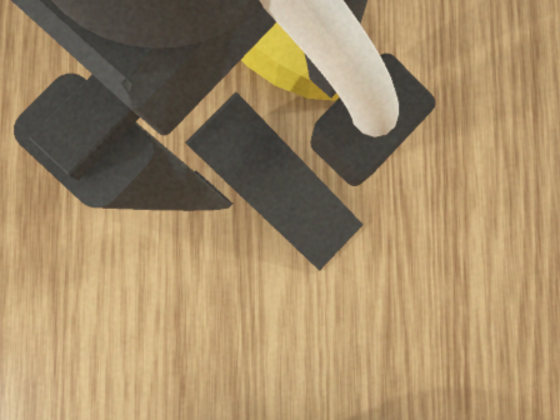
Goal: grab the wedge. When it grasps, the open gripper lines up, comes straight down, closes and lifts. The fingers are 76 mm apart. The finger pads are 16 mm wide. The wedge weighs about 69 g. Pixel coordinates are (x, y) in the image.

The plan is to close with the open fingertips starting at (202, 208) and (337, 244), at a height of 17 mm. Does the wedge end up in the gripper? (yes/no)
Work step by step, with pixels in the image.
Way in: clear.
The fingers overlap it by 8 mm from their tips.
They meet a corner or a slope.
That's too steep for friction to hold.
Answer: no
